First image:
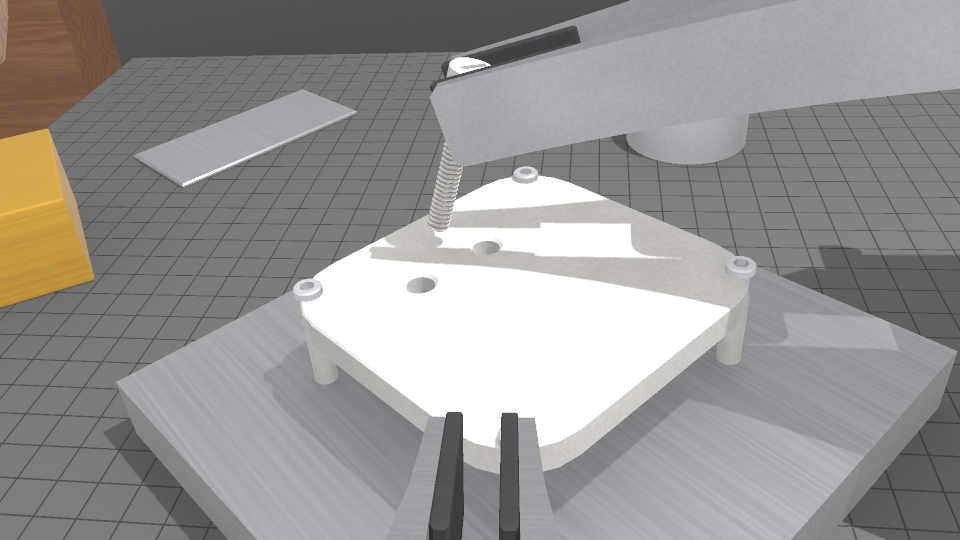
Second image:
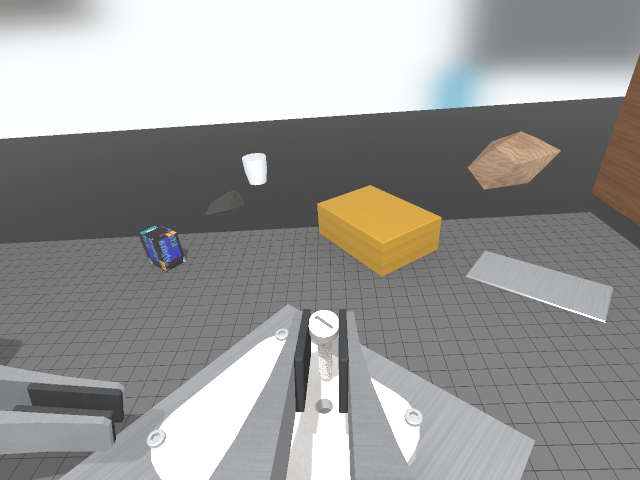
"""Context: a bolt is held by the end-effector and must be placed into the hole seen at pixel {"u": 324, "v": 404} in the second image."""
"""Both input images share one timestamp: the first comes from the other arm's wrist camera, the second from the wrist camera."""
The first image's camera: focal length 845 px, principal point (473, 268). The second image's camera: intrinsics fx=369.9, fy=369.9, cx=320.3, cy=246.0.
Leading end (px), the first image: (437, 226)
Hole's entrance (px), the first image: (485, 245)
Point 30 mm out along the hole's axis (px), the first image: (477, 117)
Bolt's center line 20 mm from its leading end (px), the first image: (456, 144)
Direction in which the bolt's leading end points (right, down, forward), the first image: [-0.21, 0.81, 0.55]
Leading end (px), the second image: (326, 372)
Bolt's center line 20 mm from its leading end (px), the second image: (325, 348)
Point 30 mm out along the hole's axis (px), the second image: (318, 345)
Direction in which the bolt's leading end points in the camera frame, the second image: [0.03, 0.67, 0.74]
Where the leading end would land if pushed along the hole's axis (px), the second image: (326, 380)
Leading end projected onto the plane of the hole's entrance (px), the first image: (439, 242)

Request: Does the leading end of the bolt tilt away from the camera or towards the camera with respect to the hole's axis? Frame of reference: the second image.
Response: Away

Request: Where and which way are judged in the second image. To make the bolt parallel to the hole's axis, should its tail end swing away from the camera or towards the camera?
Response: Away

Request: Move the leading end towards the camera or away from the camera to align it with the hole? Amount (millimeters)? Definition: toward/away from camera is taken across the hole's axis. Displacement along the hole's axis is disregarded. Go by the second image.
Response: 10.3 mm towards

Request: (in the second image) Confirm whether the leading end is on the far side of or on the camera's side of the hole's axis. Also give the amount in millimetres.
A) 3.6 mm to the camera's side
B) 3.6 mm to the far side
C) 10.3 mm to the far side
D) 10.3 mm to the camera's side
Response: C

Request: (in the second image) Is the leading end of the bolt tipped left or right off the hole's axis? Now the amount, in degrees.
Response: 1.0° left

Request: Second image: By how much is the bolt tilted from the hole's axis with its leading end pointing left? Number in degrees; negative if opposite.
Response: +1.0
